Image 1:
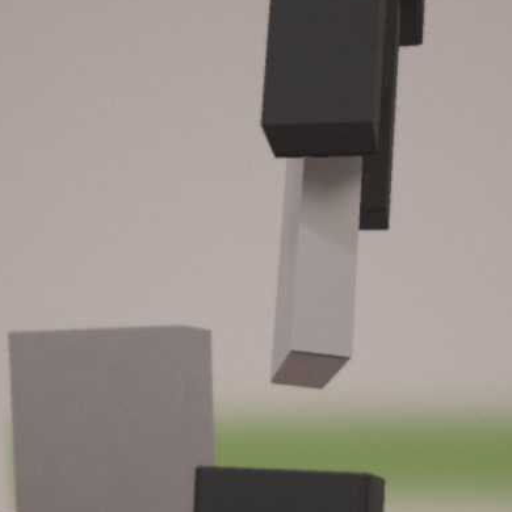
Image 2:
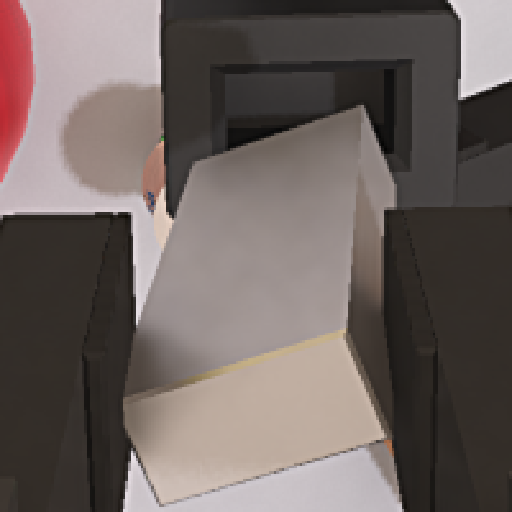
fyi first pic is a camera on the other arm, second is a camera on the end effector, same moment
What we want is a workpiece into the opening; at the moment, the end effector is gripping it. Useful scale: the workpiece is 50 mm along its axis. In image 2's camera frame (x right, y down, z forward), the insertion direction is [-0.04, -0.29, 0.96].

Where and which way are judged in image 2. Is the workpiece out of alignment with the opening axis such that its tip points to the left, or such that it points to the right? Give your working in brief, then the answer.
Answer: Tip at [294, 173]
30 mm back along its center line: [271, 302]
If it were straight, that would be at [319, 301]
The difference has a component of 47.1 px to the left
At about 11.37 px/mm, that's 47.1 / 11.37 = 4.1 mm
Its tail end leans asin(4.1 / 30) = 8° that way, so its tip points to the right
Answer: Right
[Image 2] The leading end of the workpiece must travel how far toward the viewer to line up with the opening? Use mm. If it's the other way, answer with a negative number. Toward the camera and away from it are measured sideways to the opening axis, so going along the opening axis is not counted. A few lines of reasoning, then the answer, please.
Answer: Image 2: tip at [294, 173], opening at [311, 119]
Image 1: tip at [308, 372], opening at [300, 472]
Let g be the gap along the axis, d the offset away from image 2's camera, and s the offset to the right in image 2
s ≈ -3.2 mm
In image 2 it looks 5.1 mm out along the axis: 0.35 g + 0.94 d + 0.02 s = 5.1
In image 1 it looks 16.7 mm out along the axis: 1.0 g + 0.02 s = 16.7
Solving: g = 16.8 mm, d = -0.7 mm
Answer: -0.7
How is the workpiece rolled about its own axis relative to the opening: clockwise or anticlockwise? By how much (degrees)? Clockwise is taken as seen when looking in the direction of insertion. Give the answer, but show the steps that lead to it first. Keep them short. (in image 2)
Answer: Across its tip, its midline runs from [211, 201] to [379, 144]
Matched to the opening, that would run from [204, 171] to [385, 174]
So it's rolled about 21° anticlockwise
Answer: 21° anticlockwise
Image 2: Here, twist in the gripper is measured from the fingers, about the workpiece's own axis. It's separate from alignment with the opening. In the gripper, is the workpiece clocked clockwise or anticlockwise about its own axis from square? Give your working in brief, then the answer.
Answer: Across its tip, its midline runs from [211, 201] to [379, 144]
Square in the fingers, that would run from [204, 171] to [385, 174]
So it's rolled about 21° anticlockwise
Answer: Anticlockwise
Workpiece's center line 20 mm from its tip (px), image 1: [315, 261]
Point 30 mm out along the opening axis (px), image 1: [308, 289]
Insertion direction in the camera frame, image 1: [-0.04, 1.00, -0.07]
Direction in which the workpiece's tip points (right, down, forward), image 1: [-0.07, 0.98, -0.20]
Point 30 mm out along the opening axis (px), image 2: [337, 223]
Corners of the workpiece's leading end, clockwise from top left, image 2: [194, 161], [362, 103], [395, 184], [228, 240]
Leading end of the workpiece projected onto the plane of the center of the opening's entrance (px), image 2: [283, 119]
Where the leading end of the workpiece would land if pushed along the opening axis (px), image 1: [303, 472]
